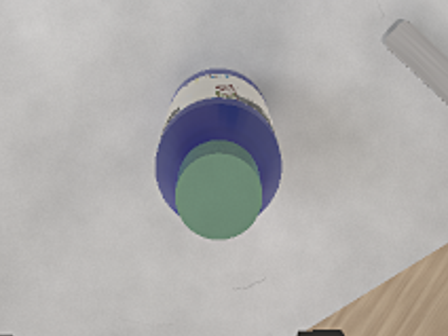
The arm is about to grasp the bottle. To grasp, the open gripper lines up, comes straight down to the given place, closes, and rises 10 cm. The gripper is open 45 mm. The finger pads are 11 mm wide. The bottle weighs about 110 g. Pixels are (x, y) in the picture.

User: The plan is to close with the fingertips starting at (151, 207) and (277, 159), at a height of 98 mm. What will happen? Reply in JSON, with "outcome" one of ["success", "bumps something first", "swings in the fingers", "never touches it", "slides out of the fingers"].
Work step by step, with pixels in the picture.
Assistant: Way in: clear.
The fingers overlap it by 12 mm from their tips.
Width at the pads: 27 mm
Once gripped, the pads press on it head-on.
Weight: about 110 g
Center of mass: (218, 145), 1 mm horizontally from the middle of where it's gripped
The pads can hold that.
Answer: {"outcome": "success"}
